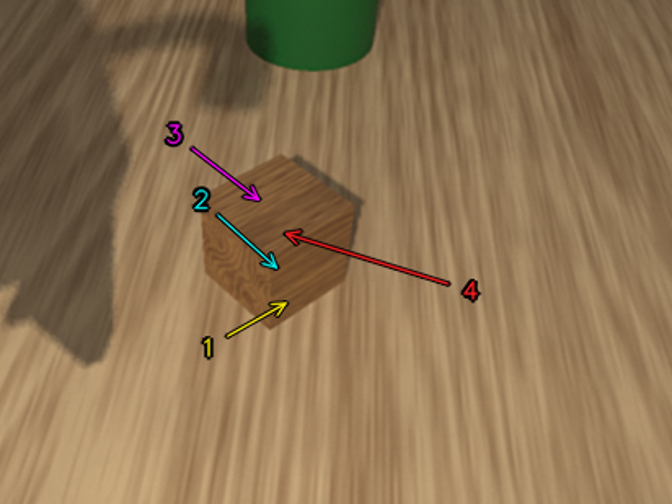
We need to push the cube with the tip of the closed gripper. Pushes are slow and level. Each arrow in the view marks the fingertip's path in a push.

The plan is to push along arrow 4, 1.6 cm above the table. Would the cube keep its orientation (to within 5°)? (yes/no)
no
